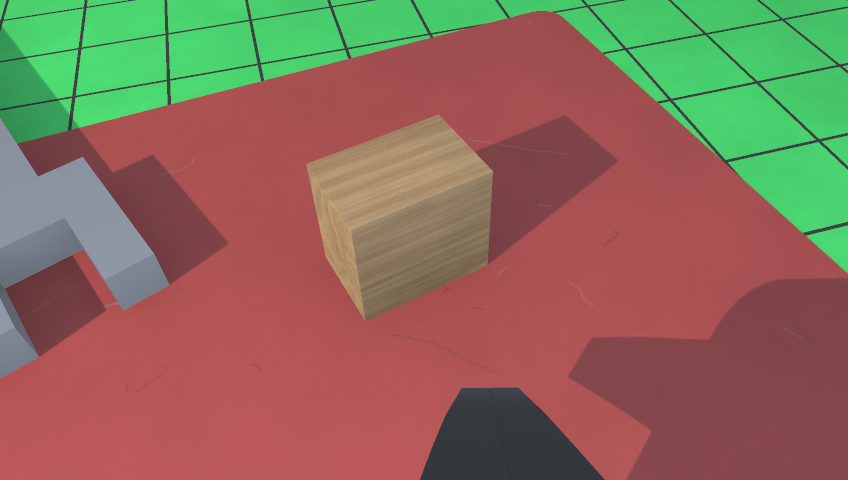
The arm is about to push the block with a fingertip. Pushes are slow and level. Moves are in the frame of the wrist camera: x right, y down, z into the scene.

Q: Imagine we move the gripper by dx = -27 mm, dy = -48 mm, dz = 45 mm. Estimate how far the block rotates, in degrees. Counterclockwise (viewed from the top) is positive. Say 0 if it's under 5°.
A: -37

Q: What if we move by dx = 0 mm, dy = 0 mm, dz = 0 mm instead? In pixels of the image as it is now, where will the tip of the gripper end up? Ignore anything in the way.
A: (489, 404)

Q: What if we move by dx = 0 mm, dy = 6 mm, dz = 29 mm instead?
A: (478, 398)
